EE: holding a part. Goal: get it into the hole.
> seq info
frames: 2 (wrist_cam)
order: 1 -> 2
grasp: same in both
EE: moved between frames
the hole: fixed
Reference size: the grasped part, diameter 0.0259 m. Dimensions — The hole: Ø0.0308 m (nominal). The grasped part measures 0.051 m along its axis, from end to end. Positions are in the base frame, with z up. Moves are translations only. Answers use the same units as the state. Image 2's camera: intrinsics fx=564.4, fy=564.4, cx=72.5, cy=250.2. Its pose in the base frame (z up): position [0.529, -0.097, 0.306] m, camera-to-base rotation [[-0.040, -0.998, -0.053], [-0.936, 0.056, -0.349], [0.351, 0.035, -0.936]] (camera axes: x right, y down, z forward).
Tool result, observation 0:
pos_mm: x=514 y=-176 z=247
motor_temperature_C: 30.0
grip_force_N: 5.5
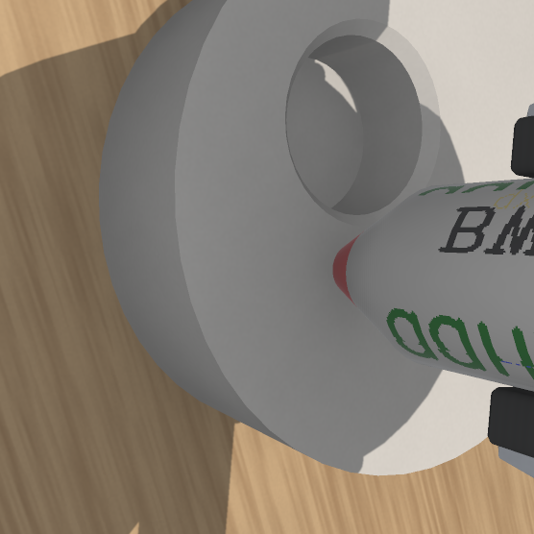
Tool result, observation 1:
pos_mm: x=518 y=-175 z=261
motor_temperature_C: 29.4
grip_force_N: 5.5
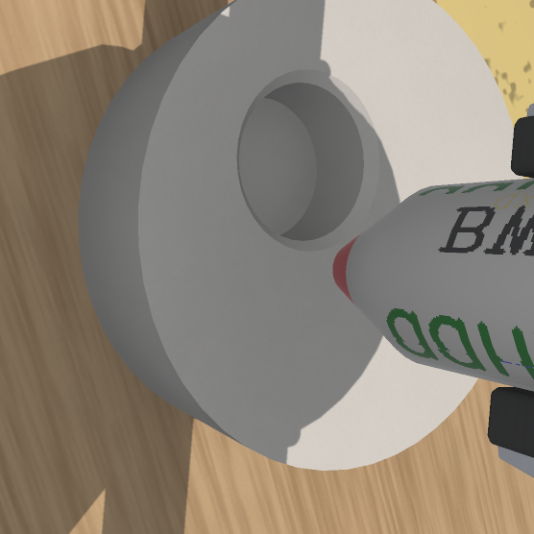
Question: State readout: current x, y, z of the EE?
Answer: x=518 y=-175 z=261
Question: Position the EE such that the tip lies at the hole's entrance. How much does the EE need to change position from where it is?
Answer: x=20 y=-5 z=-14
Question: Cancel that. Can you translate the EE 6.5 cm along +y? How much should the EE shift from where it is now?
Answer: x=0 y=65 z=0
